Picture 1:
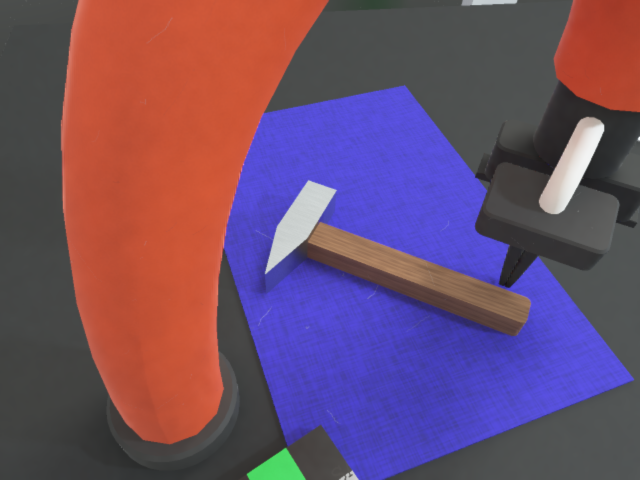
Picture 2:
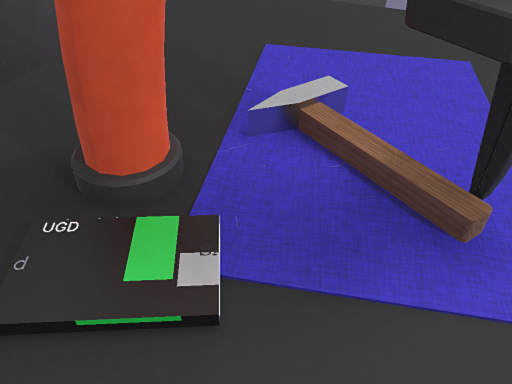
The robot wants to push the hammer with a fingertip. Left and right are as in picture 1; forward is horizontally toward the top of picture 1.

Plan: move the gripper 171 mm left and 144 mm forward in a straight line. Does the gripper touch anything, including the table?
No
